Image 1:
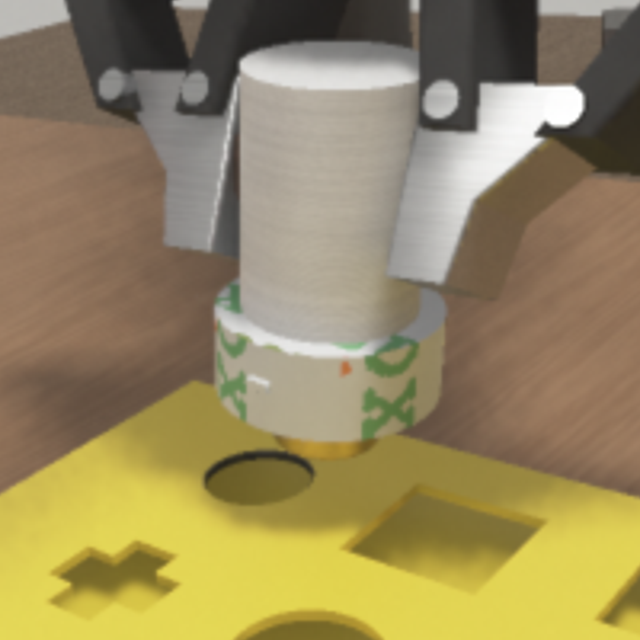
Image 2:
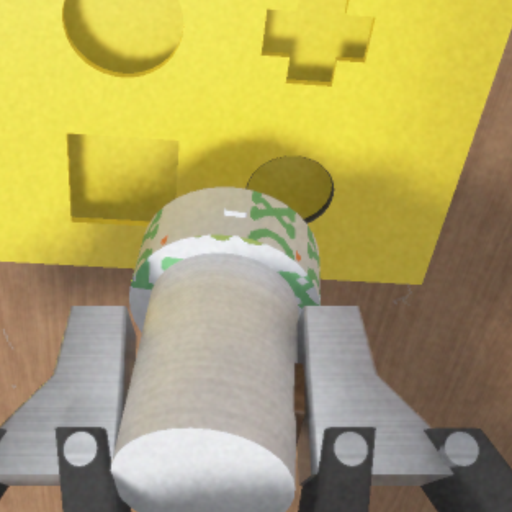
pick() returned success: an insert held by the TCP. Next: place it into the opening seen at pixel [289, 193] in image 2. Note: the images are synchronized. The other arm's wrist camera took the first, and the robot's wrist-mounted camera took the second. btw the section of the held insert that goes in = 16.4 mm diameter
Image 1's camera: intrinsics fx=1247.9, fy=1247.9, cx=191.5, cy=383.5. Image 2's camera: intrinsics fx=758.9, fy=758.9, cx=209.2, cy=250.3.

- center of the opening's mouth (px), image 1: (258, 476)
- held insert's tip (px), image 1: (325, 432)
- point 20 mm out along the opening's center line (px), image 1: (247, 359)
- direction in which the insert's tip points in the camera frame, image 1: [0.02, 0.88, 0.48]
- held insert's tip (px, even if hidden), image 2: (233, 231)
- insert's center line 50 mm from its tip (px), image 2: (205, 453)
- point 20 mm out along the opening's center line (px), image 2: (298, 259)
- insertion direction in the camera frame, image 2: [0.00, -0.65, 0.76]
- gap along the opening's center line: 0.009 m
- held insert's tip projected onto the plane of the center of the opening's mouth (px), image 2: (232, 203)
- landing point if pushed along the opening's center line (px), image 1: (329, 484)
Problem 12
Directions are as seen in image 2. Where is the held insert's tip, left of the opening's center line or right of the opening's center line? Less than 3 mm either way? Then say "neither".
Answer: left
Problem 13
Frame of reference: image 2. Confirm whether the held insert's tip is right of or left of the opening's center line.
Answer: left
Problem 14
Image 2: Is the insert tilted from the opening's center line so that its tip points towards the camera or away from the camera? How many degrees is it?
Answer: away, 1°
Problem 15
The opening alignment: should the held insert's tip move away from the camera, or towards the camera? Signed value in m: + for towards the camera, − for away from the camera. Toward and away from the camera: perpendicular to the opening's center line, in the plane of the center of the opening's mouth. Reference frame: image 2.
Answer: 0.001
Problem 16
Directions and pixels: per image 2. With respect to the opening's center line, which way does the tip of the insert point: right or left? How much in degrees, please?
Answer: right, 6°
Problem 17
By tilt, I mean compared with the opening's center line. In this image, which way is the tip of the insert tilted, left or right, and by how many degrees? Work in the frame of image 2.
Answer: Right, 6 degrees
